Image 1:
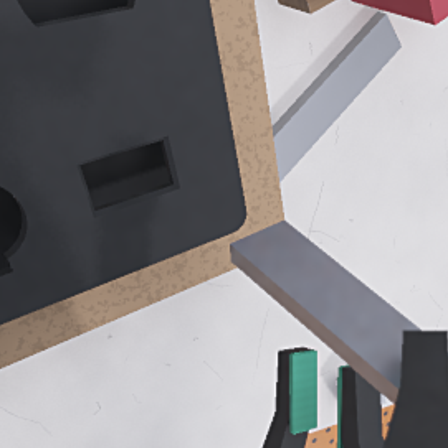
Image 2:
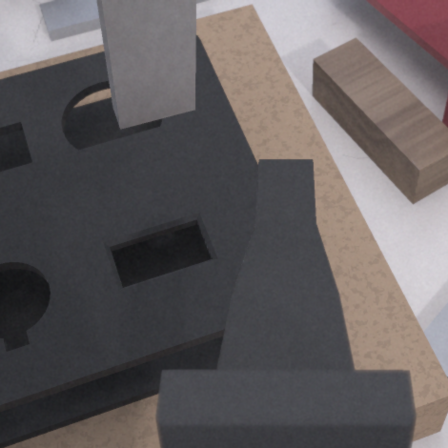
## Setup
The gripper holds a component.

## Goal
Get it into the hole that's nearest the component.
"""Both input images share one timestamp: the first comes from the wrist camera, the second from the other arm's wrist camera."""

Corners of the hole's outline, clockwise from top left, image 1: x=81, y=166, x=165, y=141, x=175, y=185, x=96, y=212
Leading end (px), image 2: x=154, y=109
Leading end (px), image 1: x=257, y=239
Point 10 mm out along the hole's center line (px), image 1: x=149, y=188
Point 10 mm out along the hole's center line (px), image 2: x=154, y=228
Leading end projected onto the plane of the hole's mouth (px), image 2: x=182, y=245
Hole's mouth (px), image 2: x=160, y=250
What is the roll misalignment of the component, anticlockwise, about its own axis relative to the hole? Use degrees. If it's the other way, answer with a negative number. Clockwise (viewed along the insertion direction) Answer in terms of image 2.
0
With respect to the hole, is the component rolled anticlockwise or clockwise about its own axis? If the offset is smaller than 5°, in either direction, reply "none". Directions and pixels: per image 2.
none
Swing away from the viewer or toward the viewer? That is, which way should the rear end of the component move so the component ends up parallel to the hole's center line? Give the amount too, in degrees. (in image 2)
Away, 12°
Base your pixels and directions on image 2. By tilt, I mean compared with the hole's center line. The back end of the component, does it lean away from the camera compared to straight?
No
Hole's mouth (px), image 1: x=131, y=176
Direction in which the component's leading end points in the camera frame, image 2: [-0.10, 0.37, 0.92]
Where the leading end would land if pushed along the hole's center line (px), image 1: x=151, y=172
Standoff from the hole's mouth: 52 mm
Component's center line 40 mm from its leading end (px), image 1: x=369, y=333
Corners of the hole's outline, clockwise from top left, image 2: x=108, y=244, x=196, y=217, x=212, y=256, x=122, y=285
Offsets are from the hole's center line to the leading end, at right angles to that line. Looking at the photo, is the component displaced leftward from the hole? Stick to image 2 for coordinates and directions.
No
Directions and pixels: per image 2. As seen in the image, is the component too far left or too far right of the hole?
Too far right
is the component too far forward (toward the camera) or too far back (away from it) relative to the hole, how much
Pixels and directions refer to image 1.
too far back, 4 mm
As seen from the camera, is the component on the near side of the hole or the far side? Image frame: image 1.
far
